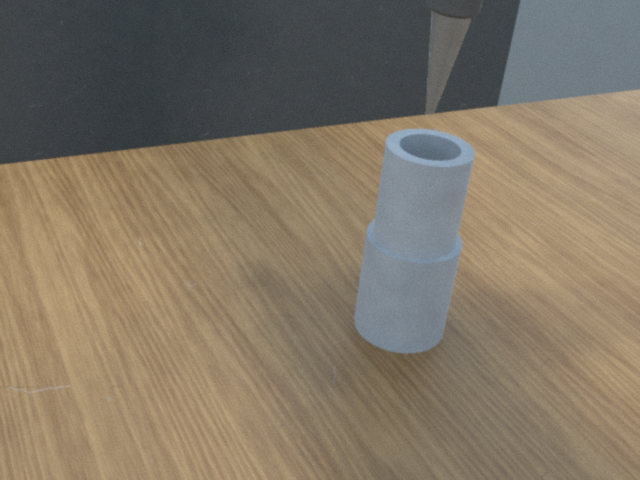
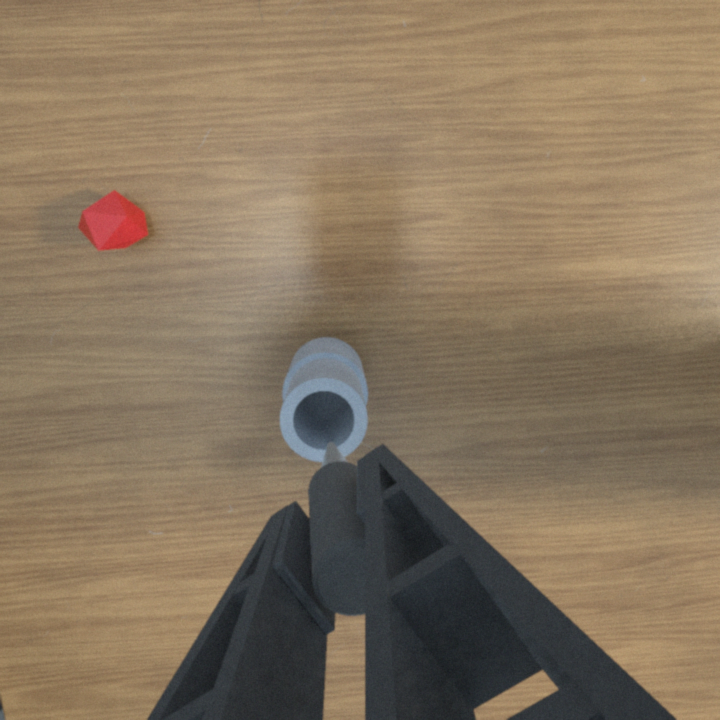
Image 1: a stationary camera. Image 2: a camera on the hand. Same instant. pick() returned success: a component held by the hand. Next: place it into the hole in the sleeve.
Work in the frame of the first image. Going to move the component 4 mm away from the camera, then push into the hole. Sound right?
Not yet. Tilt the component's tail end 2° left and 3° away from the camera, pivoting on its tip. Then make that move, and push it straight in.
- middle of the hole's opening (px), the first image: (430,146)
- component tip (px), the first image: (429,114)
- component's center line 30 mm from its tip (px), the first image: (451,13)
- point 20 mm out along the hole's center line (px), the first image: (441,84)
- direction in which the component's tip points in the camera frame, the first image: [-0.12, 0.82, 0.56]
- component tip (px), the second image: (331,445)
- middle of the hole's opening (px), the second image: (323,420)
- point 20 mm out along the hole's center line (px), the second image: (322,442)
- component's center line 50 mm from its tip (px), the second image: (345,527)
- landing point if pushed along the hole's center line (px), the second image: (331,432)
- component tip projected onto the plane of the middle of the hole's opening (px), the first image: (423,151)

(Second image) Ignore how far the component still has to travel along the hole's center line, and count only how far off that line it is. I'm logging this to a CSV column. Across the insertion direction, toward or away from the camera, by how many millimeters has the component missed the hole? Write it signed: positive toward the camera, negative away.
-4

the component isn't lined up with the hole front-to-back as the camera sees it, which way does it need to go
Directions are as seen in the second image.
forward, toward the camera
